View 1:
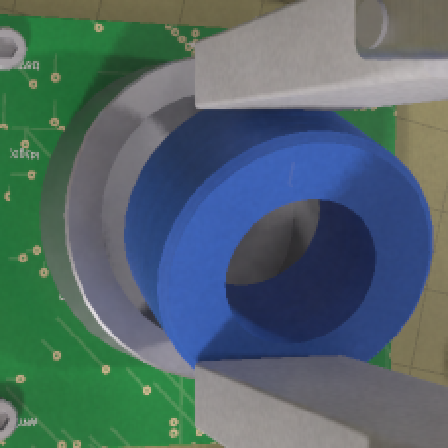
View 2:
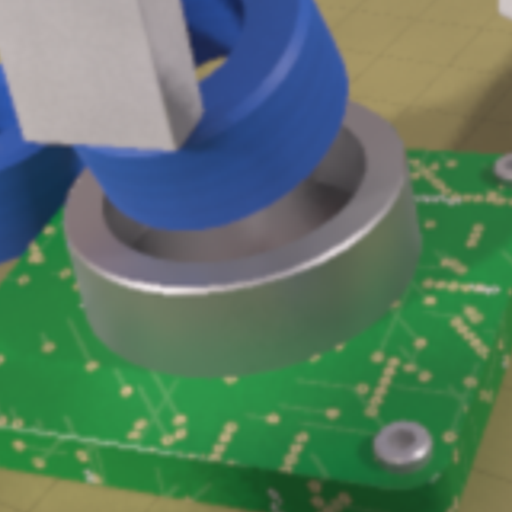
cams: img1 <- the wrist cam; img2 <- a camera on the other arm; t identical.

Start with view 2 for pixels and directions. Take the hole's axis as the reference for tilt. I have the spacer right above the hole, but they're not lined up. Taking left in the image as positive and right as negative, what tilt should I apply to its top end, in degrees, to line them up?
-13°

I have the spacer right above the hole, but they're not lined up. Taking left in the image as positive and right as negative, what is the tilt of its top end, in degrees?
13°

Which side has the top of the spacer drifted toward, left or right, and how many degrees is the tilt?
Left, 13°

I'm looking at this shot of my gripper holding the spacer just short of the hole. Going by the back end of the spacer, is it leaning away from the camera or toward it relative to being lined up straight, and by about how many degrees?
Toward the camera, 17°
